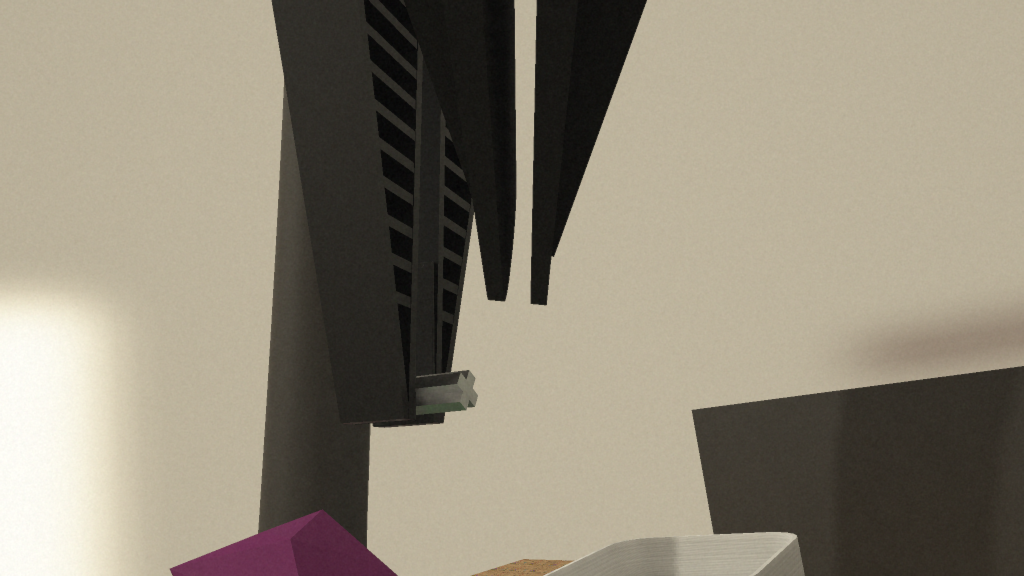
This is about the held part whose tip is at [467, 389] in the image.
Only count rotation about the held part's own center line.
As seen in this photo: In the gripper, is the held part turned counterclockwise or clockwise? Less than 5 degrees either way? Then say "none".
clockwise
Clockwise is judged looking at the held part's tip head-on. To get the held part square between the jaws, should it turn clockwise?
no
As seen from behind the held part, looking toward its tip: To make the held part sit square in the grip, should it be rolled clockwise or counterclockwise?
clockwise
